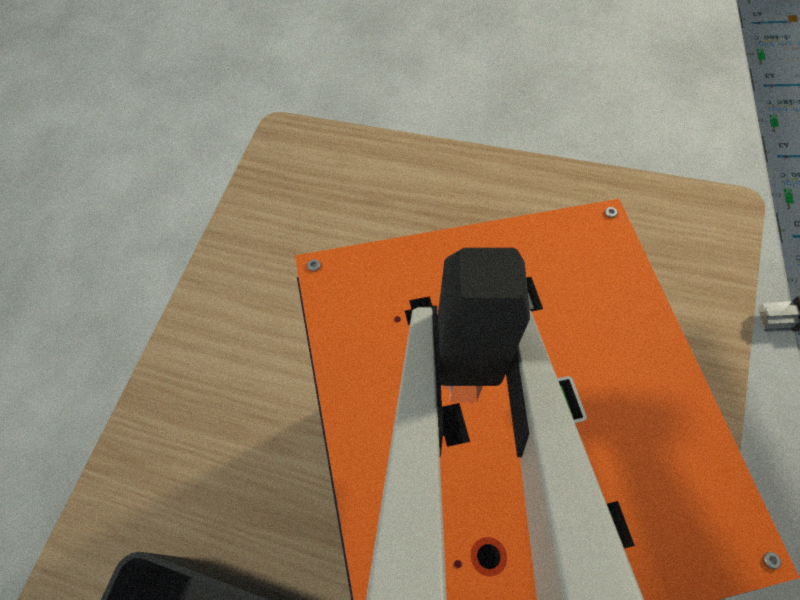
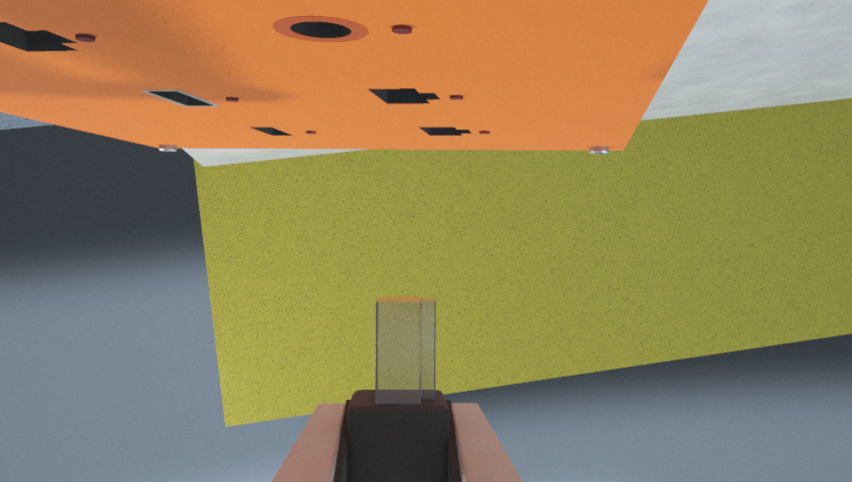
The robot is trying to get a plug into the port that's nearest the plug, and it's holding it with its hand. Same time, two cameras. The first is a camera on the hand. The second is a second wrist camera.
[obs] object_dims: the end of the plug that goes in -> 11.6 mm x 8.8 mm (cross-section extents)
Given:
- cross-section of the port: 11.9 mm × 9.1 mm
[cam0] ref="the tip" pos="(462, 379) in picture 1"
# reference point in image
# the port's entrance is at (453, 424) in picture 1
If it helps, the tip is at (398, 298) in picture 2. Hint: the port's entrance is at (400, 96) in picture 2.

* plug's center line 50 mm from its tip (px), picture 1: (488, 281)
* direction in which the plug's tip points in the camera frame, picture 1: [0.00, 0.44, 0.90]
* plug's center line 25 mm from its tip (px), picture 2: (397, 463)
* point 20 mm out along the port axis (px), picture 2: (396, 231)
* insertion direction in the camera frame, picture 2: [0.03, -1.00, -0.01]
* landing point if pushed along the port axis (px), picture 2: (404, 99)
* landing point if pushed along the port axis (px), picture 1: (450, 416)
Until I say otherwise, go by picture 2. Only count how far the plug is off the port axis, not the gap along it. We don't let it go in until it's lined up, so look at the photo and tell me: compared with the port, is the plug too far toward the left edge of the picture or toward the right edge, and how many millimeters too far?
Toward the right edge, 0.7 mm
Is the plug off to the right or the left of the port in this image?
The right
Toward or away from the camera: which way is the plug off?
Away from the camera
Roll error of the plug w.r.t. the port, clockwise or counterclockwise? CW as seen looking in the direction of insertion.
clockwise
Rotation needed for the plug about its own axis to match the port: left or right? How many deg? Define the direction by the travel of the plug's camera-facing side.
left, 13°
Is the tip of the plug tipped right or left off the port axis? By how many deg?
left, 1°
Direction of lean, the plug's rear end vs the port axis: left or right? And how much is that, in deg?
right, 1°
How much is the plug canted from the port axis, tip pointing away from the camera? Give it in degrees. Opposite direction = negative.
+1
